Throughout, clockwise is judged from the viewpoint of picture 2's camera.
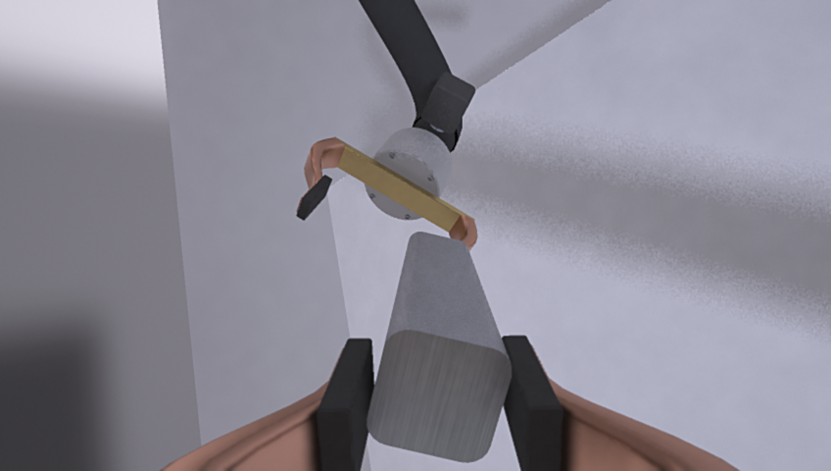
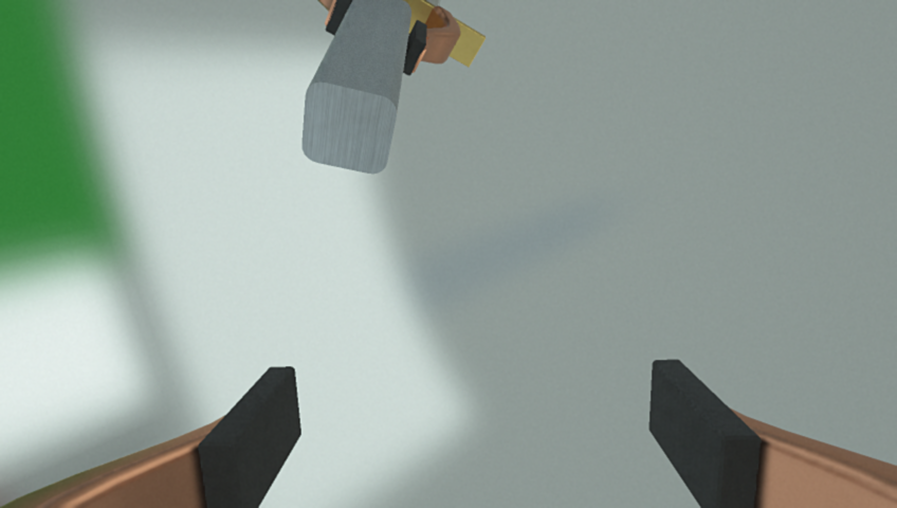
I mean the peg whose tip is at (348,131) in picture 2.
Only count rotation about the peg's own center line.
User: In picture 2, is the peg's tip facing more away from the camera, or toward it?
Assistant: toward

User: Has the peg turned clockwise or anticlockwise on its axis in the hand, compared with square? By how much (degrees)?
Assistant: 15° anticlockwise
